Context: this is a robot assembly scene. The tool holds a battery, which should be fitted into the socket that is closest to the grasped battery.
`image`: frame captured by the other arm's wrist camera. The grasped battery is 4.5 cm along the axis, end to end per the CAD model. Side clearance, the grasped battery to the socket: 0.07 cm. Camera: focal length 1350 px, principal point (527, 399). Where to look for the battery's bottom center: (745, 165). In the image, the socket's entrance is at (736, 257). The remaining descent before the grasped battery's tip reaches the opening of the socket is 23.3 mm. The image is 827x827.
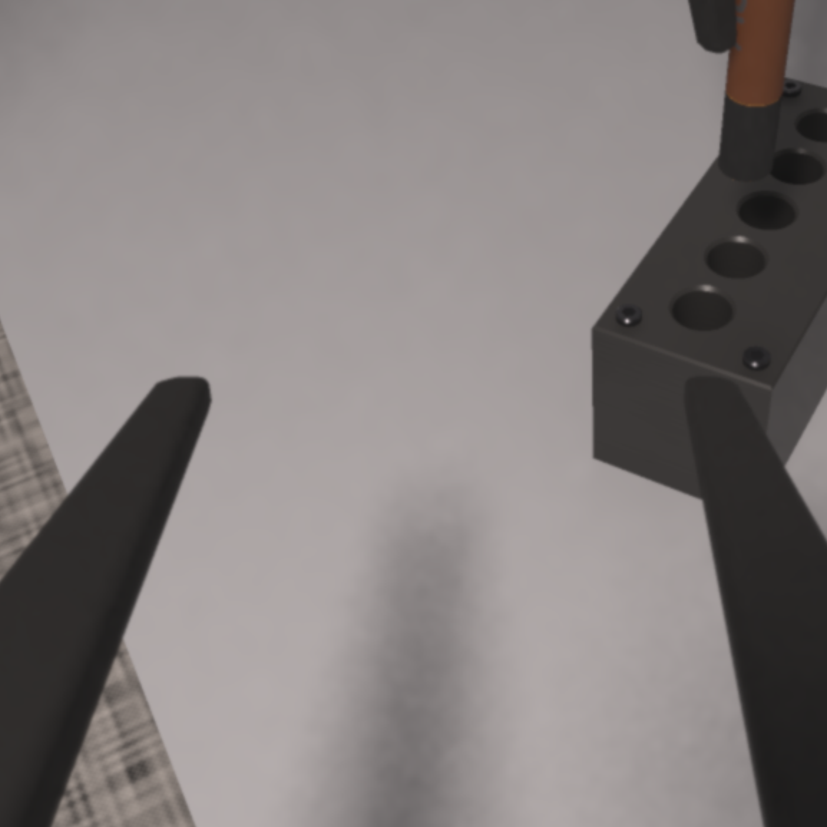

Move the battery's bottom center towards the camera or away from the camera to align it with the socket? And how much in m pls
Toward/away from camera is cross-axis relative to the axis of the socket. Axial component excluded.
0.000 m

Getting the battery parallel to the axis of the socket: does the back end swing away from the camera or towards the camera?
Away
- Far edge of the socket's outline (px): (737, 238)
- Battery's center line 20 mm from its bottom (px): (755, 79)
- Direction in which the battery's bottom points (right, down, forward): [0.03, 0.65, 0.76]
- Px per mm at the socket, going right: 4.9
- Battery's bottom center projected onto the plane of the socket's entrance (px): (736, 257)
